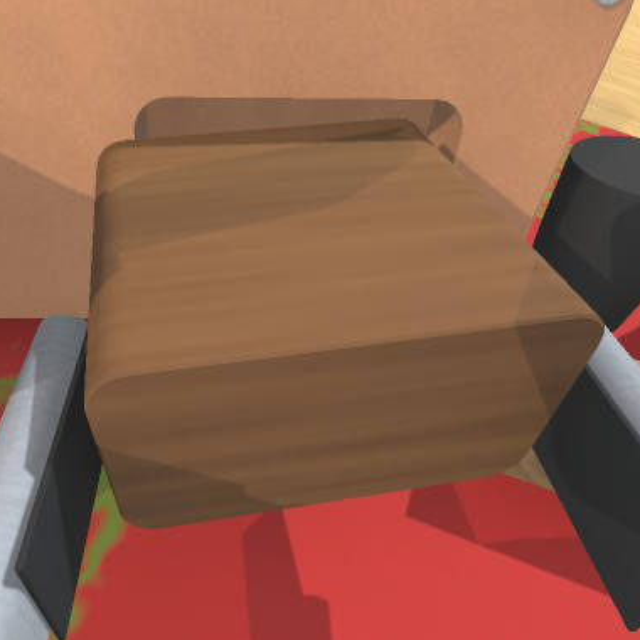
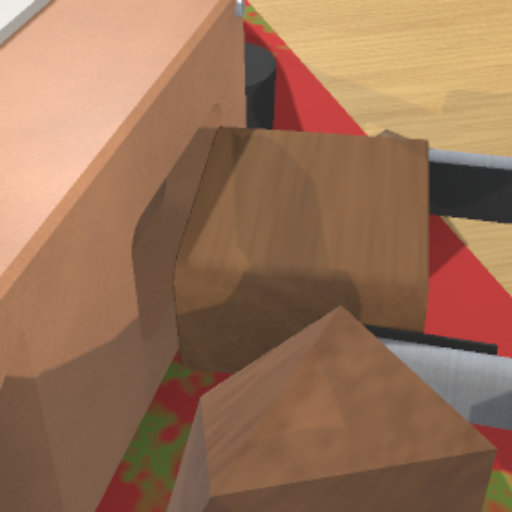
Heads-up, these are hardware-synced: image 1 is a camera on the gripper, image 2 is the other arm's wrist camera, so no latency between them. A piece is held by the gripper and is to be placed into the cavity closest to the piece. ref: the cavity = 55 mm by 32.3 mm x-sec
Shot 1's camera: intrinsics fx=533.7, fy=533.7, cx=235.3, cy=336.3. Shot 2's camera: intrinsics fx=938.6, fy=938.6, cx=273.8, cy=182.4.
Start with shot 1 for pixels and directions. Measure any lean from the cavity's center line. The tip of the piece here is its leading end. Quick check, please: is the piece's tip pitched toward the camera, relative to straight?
Yes
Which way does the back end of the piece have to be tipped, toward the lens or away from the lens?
Toward the lens
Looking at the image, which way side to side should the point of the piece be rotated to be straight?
Right
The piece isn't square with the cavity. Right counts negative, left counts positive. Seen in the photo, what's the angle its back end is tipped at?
-8°
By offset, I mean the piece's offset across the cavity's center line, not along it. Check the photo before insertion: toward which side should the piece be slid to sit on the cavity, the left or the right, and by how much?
The right, 6 mm
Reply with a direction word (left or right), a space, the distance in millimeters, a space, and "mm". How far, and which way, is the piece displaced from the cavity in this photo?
left 6 mm
